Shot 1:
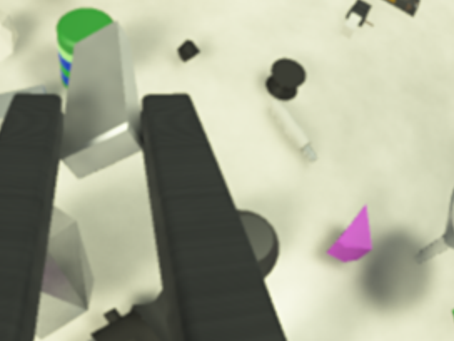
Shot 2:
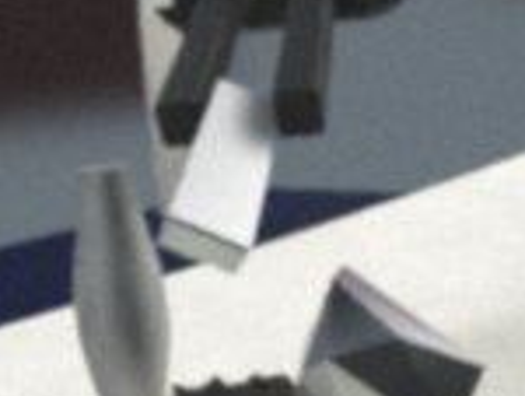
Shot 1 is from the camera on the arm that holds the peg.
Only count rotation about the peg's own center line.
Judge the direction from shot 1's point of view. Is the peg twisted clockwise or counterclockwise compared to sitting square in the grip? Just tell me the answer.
counterclockwise

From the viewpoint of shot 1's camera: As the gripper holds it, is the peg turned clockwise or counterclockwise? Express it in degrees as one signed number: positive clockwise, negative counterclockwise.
-32
